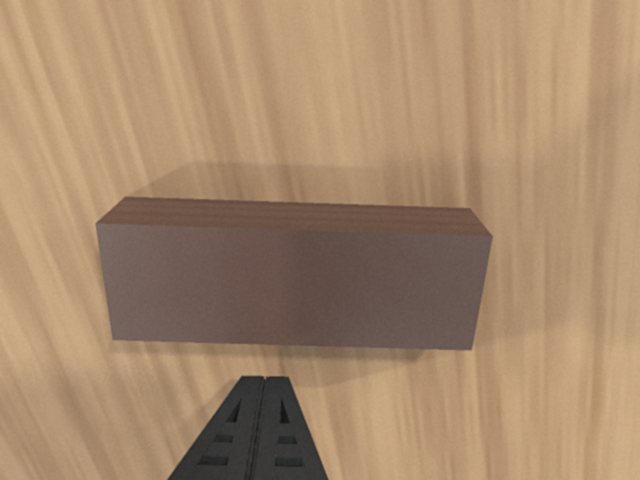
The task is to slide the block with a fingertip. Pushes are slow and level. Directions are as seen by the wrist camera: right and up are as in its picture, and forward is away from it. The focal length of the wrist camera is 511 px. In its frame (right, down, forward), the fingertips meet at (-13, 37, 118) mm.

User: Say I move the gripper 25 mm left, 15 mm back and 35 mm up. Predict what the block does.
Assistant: It slides, and turns clockwise by about 30° (seen from above).

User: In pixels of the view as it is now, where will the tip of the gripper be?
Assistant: (136, 248)
